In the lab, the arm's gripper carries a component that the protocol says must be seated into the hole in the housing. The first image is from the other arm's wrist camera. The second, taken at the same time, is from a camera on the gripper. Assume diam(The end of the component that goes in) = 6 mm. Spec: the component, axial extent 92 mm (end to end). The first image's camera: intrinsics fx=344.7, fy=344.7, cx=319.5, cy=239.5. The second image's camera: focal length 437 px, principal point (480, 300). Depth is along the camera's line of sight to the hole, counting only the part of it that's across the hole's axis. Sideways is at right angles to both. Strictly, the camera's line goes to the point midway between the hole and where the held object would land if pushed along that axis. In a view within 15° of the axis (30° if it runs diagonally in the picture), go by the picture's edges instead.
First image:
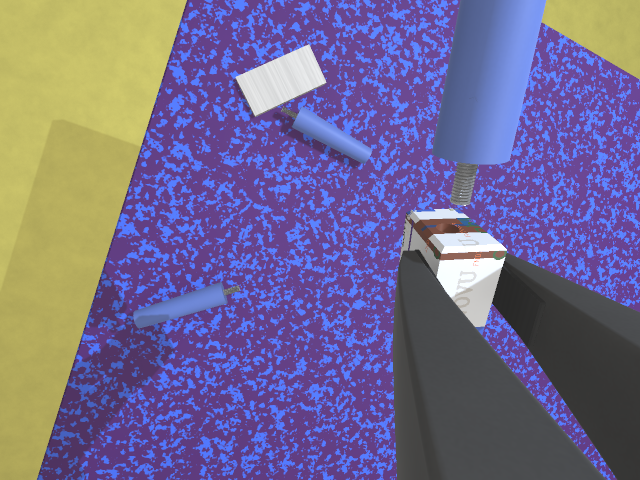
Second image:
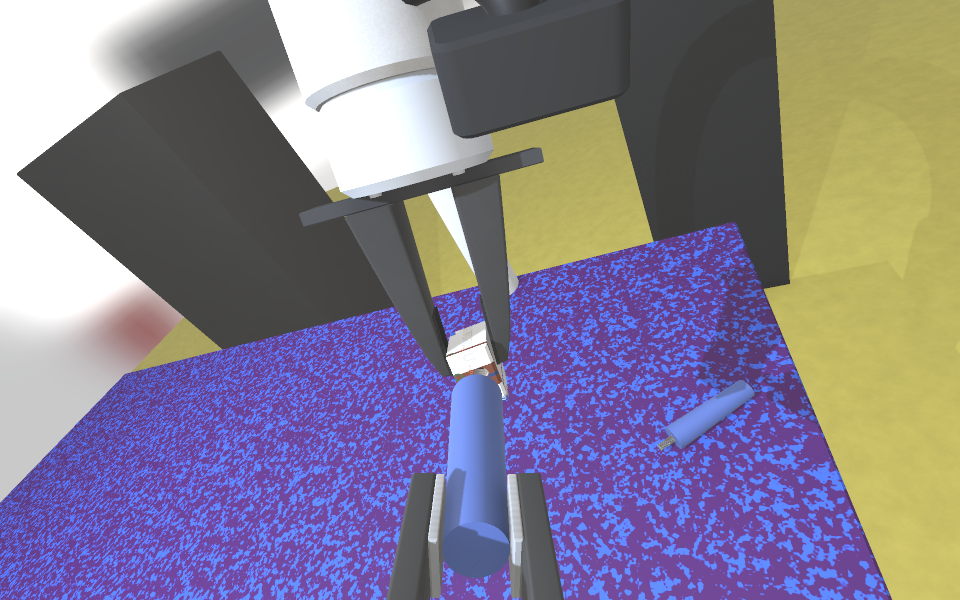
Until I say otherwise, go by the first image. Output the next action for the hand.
Shift the component 1.9 mm left. Then slide it straight in.
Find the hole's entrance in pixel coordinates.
(447, 228)
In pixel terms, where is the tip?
(459, 202)
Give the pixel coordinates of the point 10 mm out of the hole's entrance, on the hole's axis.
(453, 198)
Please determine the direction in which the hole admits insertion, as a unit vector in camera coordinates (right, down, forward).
[-0.01, 0.89, 0.46]
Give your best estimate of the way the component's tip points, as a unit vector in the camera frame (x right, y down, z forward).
[-0.01, 0.89, 0.46]
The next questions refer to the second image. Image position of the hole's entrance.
(481, 374)
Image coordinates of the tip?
(476, 382)
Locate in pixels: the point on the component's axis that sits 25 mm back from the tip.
(476, 410)
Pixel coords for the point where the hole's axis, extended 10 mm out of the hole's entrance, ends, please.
(481, 384)
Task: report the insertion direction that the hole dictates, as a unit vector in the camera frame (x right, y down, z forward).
[0.00, -0.25, 0.97]
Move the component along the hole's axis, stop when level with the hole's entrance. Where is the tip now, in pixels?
(476, 373)
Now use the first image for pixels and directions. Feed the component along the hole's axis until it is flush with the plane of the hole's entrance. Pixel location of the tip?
(454, 229)
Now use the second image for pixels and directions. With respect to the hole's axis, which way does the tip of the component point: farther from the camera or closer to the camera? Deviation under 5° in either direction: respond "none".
none
